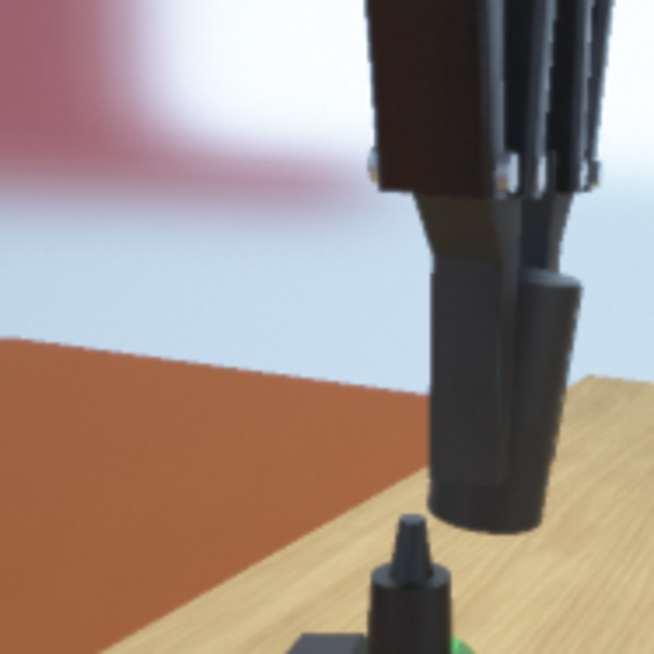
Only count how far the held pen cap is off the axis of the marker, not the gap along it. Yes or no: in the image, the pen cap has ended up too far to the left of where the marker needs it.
No

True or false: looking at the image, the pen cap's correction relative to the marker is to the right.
False

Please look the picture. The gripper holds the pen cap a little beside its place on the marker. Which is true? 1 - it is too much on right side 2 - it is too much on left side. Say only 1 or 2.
1

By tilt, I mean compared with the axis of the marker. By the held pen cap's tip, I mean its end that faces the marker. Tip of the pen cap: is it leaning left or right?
Left.

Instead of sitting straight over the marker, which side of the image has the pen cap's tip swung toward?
Left

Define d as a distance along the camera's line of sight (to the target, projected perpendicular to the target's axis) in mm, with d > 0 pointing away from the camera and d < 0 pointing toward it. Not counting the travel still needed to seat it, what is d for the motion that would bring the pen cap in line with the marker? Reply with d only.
3.6
